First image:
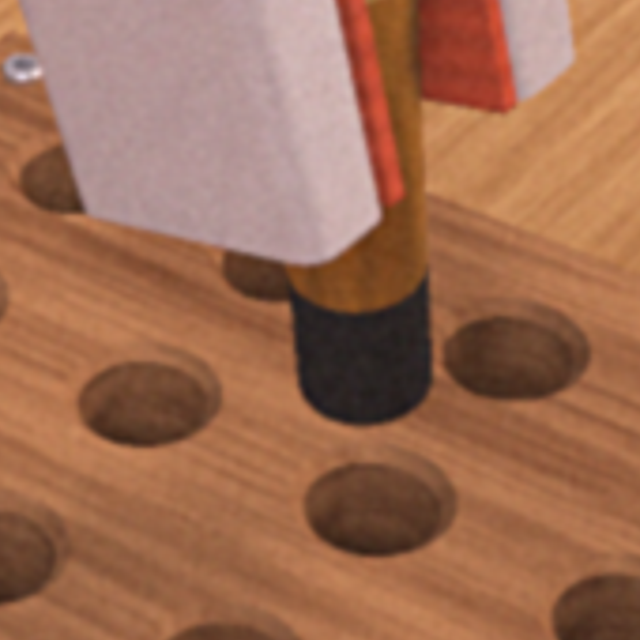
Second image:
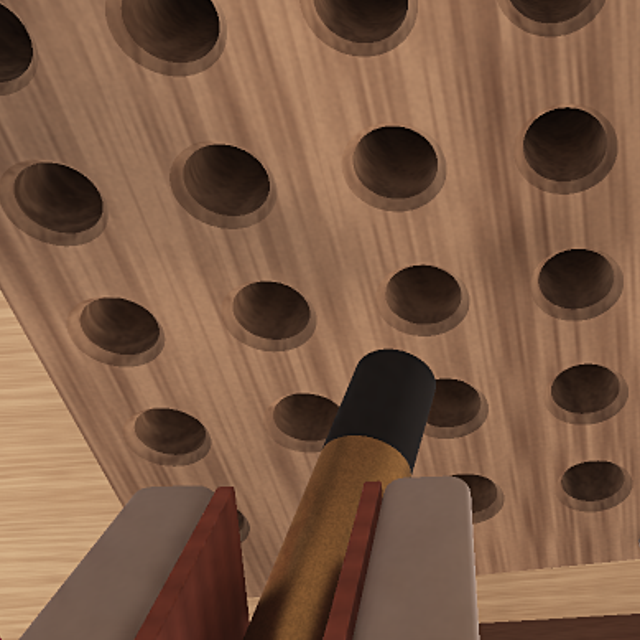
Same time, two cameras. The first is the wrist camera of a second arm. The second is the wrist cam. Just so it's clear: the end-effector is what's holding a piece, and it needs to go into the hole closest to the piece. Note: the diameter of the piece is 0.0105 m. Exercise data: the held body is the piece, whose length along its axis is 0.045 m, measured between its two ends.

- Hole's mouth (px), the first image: (372, 498)
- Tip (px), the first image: (364, 379)
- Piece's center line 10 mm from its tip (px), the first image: (359, 292)
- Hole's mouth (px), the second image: (422, 301)
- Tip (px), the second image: (396, 377)
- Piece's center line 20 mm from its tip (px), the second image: (346, 520)
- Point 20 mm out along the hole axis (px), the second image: (409, 410)
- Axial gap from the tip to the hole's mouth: 14.7 mm
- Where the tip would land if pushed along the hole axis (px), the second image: (407, 301)
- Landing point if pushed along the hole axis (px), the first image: (355, 512)
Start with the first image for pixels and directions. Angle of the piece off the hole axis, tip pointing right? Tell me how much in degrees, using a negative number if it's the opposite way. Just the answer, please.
5
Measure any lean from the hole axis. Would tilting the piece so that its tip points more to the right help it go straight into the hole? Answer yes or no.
no
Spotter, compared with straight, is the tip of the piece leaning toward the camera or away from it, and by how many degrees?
Away from the camera, 7°
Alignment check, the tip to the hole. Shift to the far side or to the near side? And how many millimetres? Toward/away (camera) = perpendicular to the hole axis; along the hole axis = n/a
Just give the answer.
1.8 mm to the far side
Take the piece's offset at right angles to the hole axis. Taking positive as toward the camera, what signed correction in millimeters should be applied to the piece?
-1.8 mm
